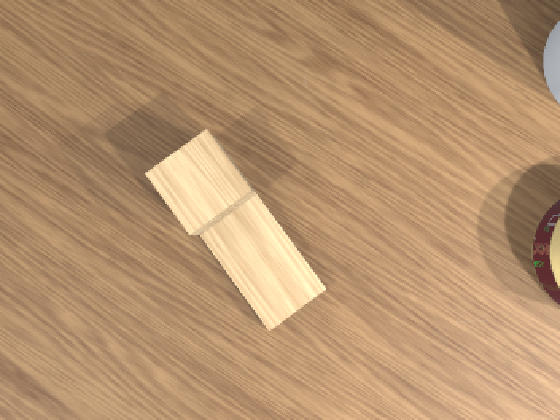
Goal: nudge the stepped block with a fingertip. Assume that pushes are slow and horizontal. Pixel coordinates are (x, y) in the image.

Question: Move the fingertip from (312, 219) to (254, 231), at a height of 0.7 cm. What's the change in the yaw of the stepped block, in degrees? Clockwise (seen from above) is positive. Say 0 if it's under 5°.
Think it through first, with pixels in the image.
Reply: In the image, it goes mostly left.
The center of mass is at (221, 206).
The push's line passes below the center of mass.
Pushing left, below the center of mass, turns it clockwise.
Answer: 22
